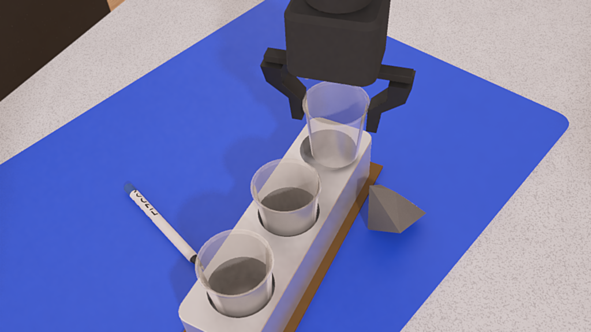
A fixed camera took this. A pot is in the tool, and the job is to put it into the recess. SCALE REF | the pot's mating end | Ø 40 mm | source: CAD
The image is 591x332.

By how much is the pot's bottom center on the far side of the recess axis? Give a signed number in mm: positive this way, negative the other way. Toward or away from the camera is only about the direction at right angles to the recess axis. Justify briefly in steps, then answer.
Bottom at [334, 149], recess at [328, 149]
Gap along the axis ≈ 3.3 mm
Pushed straight in, it lands at [334, 152]
Its miss has a component of 3.5 px towards the camera
Scale that way ≈ 0.86 px/mm
Offset = 3.5 / 0.86 = 4.1 mm
Answer: -4.1
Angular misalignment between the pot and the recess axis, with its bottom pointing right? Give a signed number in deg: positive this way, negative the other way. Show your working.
Bottom at [334, 149]
50 mm back along its center line: [335, 106]
If it were straight, that would be at [334, 105]
The difference has a component of 1.2 px right
At about 1.29 px/mm, that's 1.2 / 1.29 = 0.9 mm
Its back end leans asin(0.9 / 50) = 1° that way, so its bottom points left
Answer: -1
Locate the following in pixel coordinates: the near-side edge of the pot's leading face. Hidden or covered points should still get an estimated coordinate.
[335, 167]
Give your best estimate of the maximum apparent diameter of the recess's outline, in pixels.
57
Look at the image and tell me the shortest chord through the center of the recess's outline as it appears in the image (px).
41
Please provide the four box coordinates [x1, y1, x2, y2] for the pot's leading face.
[311, 133, 358, 167]
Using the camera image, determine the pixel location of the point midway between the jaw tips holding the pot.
[335, 119]
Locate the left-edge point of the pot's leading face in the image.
[311, 149]
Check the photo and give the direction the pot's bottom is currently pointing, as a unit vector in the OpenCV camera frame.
[0.04, 0.66, 0.75]
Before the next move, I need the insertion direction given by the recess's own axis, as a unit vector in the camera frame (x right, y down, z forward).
[0.05, 0.66, 0.75]
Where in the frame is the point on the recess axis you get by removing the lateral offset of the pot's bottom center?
[328, 146]
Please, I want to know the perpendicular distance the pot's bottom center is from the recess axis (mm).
7.1
